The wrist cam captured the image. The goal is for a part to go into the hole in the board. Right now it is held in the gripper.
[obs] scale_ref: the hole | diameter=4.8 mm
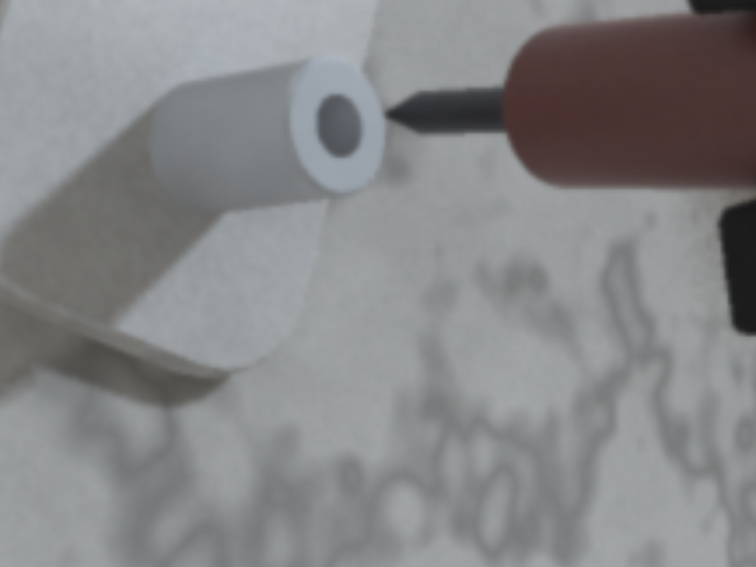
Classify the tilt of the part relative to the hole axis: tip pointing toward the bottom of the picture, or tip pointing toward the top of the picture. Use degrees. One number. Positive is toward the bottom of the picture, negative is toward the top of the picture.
-4

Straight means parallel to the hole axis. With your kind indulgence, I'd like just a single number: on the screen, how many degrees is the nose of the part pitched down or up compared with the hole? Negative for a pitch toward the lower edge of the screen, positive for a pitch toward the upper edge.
+4°

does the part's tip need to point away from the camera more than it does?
no

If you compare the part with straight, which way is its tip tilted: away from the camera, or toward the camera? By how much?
Away from the camera, 16 degrees

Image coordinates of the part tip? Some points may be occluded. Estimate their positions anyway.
[386, 114]

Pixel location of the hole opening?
[339, 125]

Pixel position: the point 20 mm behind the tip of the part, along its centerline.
[558, 106]

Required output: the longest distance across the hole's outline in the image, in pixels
65

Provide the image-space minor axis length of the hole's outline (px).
45

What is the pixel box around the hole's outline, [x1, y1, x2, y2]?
[316, 93, 362, 158]

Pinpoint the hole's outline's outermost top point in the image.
[334, 93]

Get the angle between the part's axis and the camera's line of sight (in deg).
33

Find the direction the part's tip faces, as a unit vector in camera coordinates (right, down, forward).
[-0.72, 0.03, 0.70]

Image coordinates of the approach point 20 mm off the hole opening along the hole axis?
[555, 91]

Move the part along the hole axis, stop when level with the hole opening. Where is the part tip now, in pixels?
[336, 122]

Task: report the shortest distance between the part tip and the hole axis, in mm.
0
